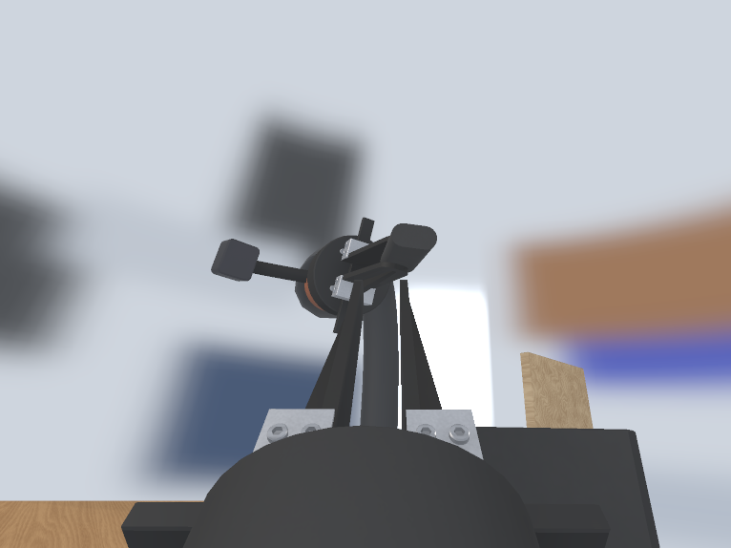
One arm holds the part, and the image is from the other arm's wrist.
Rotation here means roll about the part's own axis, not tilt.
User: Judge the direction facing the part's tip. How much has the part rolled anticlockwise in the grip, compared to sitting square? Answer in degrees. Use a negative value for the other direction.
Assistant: 6
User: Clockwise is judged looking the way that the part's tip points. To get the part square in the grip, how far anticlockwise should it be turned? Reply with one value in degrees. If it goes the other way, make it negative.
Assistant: 6
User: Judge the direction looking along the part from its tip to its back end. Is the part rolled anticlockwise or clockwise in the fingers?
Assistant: anticlockwise
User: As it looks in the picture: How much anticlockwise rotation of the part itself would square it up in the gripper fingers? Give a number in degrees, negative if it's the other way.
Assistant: -6
